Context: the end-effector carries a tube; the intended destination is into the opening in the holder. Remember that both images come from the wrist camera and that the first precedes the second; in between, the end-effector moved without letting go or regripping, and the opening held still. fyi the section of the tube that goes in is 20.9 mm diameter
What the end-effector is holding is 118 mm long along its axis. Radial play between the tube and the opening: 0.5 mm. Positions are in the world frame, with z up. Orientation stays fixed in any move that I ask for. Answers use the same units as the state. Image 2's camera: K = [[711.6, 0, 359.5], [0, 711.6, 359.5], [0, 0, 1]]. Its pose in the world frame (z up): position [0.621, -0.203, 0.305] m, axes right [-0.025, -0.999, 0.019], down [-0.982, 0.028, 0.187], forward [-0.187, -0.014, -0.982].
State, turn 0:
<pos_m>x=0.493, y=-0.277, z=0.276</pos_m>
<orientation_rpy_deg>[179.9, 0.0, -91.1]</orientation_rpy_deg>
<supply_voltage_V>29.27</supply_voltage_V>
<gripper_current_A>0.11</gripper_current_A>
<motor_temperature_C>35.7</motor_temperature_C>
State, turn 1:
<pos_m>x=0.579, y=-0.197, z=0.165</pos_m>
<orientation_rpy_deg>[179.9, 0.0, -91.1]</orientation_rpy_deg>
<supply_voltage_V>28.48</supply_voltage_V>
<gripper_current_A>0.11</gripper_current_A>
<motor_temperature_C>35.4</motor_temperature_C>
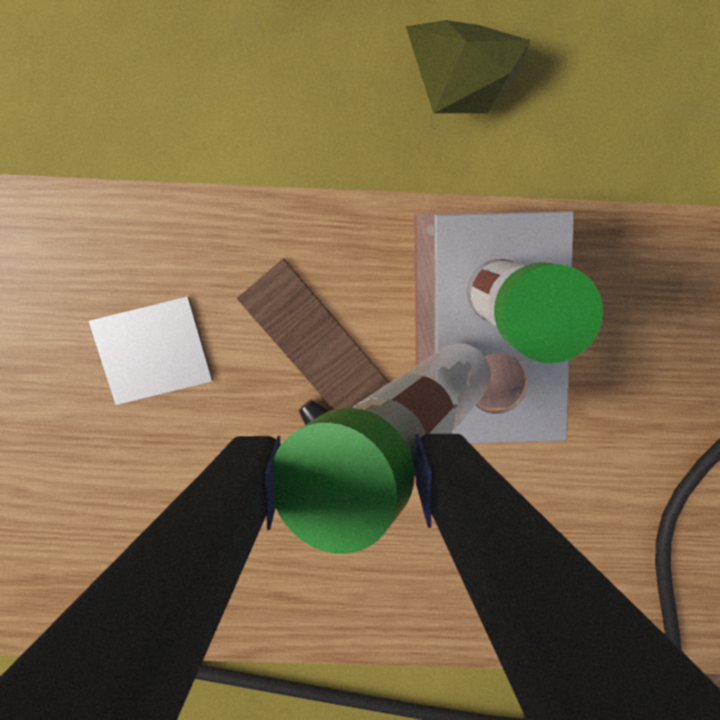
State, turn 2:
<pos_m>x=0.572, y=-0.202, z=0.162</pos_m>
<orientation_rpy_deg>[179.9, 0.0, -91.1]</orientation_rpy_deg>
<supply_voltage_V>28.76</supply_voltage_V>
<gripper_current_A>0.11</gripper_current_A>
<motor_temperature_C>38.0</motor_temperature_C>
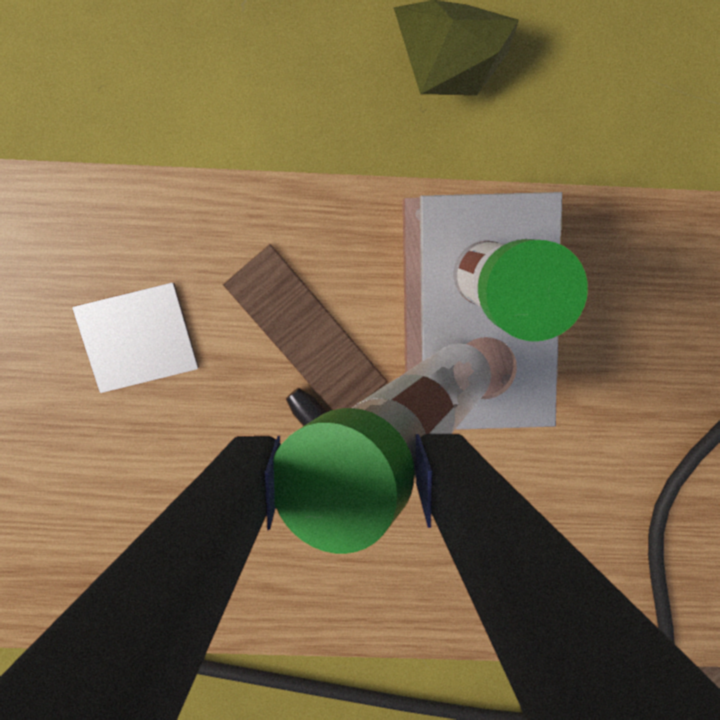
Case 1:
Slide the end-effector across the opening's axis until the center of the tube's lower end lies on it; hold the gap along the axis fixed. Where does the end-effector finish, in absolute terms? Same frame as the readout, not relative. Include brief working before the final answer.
Now at x=0.572, y=-0.202, z=0.162
Move by x=0.000, y=-0.009, z=0.000
x: 0.572 + 0.000 = 0.572
y: -0.202 - 0.009 = -0.211
z: 0.162 + 0.000 = 0.162
Final answer: x=0.572, y=-0.211, z=0.162

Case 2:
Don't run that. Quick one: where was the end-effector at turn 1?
x=0.579, y=-0.197, z=0.165
